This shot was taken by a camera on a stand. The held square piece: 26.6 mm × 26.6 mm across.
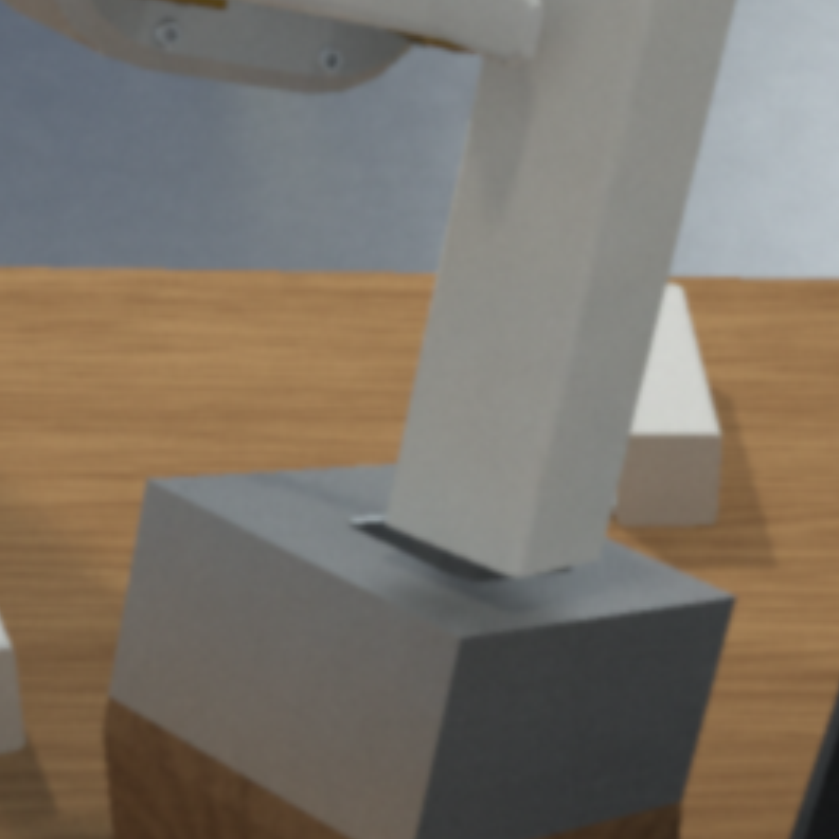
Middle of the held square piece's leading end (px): [493, 540]
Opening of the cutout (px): [462, 544]
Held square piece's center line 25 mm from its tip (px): [527, 390]
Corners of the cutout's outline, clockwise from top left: [341, 520], [457, 510], [580, 568], [467, 581]
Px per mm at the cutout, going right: 6.0
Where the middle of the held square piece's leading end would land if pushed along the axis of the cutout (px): [485, 576]
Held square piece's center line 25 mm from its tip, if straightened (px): [527, 390]
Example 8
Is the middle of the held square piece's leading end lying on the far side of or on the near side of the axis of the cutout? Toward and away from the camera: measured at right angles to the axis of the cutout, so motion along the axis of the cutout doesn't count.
Near side
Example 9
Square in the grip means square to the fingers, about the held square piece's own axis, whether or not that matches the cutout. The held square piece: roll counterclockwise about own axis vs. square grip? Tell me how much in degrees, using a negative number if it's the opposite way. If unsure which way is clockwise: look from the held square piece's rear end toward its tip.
+17.2
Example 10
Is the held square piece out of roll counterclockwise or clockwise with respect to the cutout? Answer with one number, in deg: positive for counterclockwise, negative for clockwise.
+7.3
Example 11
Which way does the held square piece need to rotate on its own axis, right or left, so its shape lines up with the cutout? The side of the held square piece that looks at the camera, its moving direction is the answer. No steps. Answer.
Left
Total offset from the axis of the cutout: 15.6 mm
